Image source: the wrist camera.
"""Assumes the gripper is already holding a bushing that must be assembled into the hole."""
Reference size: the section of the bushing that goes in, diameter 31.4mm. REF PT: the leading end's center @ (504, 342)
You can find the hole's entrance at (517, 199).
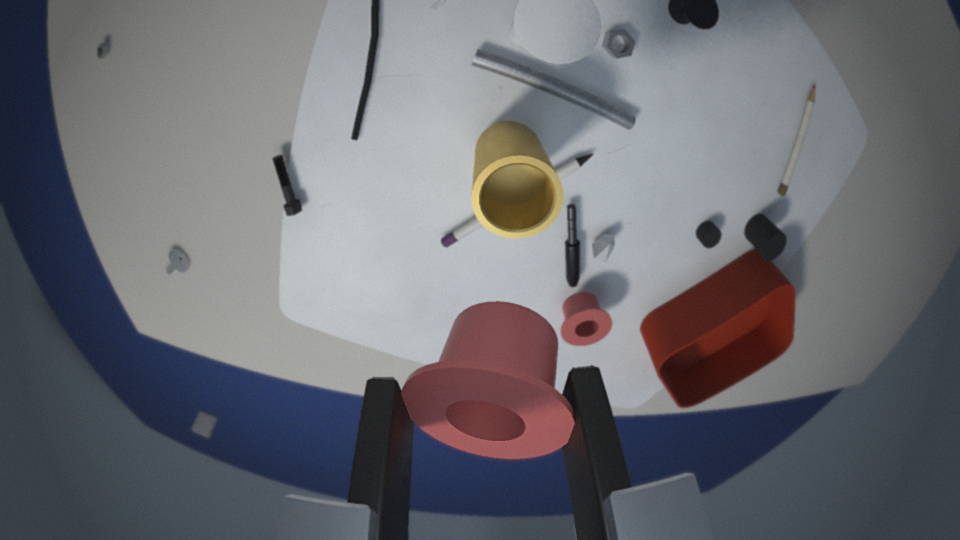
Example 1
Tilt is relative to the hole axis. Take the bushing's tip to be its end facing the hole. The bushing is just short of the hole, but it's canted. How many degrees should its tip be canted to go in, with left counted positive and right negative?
+11.5°
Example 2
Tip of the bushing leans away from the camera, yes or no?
Yes
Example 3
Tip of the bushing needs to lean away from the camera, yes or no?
No
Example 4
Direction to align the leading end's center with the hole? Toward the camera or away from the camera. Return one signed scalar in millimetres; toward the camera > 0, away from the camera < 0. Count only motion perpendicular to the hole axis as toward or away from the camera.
8.1
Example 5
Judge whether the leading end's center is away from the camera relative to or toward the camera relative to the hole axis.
away
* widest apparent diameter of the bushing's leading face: 108 px
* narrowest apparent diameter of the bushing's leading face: 72 px
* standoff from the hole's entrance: 73.5 mm
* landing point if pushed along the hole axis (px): (496, 218)
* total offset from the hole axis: 13.3 mm
